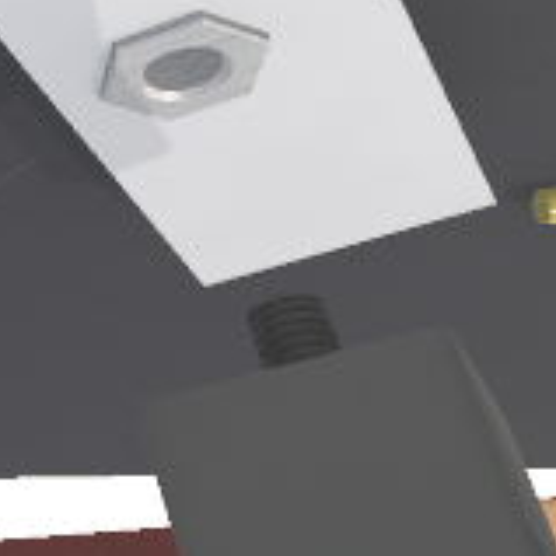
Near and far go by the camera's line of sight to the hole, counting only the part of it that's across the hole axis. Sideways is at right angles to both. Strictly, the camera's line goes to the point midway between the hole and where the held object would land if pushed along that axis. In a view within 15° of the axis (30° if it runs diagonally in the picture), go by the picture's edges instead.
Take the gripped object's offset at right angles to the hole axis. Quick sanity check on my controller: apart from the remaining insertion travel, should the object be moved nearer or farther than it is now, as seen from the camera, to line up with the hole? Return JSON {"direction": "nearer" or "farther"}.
{"direction": "nearer"}
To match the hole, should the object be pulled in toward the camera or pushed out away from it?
Pulled in
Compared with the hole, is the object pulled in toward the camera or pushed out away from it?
Pushed out
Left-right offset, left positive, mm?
-1.8 mm
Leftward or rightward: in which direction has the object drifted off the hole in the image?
Rightward
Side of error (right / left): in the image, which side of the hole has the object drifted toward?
Right
